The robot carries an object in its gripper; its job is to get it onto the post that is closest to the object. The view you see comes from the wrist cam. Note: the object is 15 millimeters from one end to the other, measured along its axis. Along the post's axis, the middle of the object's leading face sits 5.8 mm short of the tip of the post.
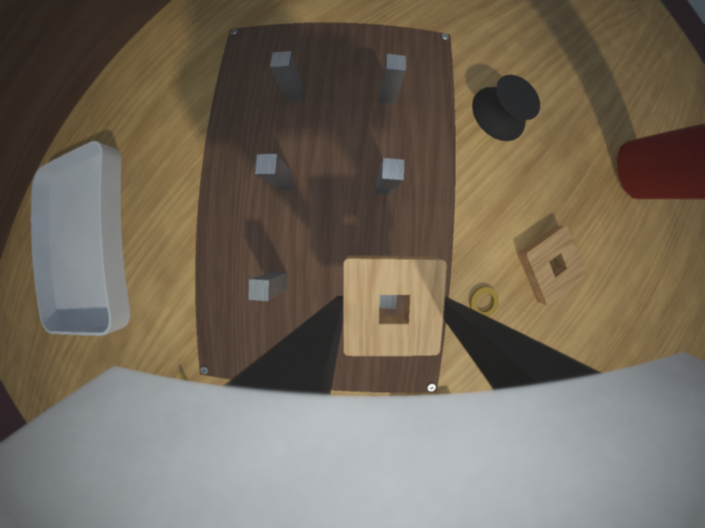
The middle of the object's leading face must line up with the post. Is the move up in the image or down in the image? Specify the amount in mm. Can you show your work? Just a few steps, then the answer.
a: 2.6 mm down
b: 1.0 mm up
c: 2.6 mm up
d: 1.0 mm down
Leading end at [391, 301], post at [386, 297]
Gap along the axis ≈ 5.8 mm
Pushed straight on, it lands at [390, 299]
Its miss has a component of 1.9 px down in the image
Scale that way ≈ 1.88 px/mm
Offset = 1.9 / 1.88 = 1.0 mm
=> b
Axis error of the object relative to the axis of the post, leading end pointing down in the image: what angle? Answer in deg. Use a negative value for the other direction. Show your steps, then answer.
Leading end at [391, 301]
10 mm back along its center line: [393, 307]
If it were straight, that would be at [394, 305]
The difference has a component of 1.5 px down in the image
At about 2.07 px/mm, that's 1.5 / 2.07 = 0.7 mm
Its tail end leans asin(0.7 / 10) = 4° that way, so its leading end points up in the image
=> -4
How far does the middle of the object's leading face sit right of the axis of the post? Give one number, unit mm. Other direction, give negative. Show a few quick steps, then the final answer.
Leading end at [391, 301], post at [386, 297]
Gap along the axis ≈ 5.8 mm
Pushed straight on, it lands at [390, 299]
Its miss has a component of 4.0 px right
Scale that way ≈ 1.9 px/mm
Offset = 4.0 / 1.9 = 2.1 mm
=> 2.1
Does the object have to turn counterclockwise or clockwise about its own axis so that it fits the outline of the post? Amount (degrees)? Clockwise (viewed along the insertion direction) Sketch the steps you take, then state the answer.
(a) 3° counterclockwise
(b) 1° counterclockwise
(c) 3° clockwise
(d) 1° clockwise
Across its leading end, its midline runs from [345, 301] to [436, 301]
Matched to the post, that would run from [345, 299] to [436, 303]
So it's rolled about 3° counterclockwise
=> c
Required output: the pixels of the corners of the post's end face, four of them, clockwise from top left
[376, 286], [397, 287], [395, 308], [374, 307]
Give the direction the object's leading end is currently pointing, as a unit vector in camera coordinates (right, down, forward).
[0.02, -0.15, 0.99]
